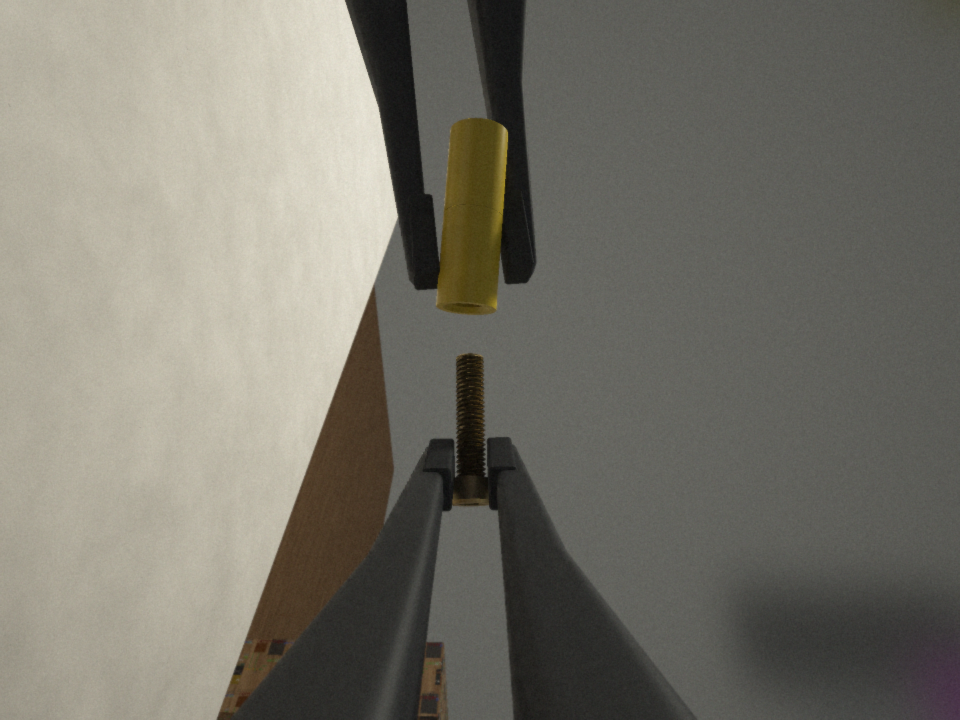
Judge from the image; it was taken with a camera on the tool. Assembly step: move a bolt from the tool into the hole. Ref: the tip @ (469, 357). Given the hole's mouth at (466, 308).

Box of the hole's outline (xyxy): [448, 304, 483, 312]
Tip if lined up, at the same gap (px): (463, 348)
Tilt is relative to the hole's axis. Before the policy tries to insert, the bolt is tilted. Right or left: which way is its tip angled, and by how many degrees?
Left, 4 degrees
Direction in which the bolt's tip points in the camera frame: [-0.02, -0.94, 0.33]
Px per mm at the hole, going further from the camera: 0.8
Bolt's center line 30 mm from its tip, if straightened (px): (461, 467)
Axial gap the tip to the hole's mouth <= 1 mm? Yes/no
No
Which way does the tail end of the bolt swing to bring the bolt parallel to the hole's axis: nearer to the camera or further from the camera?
Further
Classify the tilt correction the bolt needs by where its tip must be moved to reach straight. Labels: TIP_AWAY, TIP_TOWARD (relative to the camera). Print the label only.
TIP_TOWARD
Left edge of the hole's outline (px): (448, 307)
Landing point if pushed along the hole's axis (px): (472, 321)
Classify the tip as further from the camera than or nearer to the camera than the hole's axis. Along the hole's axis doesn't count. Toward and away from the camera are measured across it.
Further
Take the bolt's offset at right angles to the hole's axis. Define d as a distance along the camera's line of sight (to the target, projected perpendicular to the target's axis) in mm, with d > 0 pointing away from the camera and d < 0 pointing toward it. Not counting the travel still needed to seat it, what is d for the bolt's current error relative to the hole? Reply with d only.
16
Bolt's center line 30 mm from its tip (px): (471, 466)
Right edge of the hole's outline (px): (483, 309)
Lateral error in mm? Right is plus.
2 mm
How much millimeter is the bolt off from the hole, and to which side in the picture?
2 mm to the right
